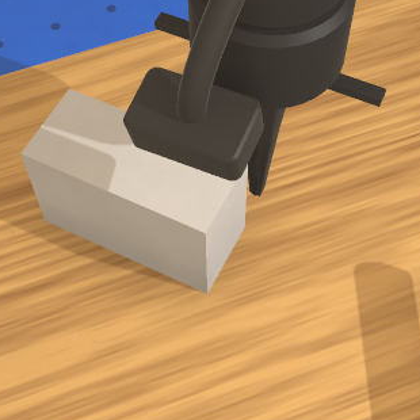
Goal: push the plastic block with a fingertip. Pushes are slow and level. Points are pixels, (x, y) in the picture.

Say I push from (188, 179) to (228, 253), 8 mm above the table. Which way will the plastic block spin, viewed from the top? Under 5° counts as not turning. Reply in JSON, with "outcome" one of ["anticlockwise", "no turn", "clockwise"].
{"outcome": "clockwise"}
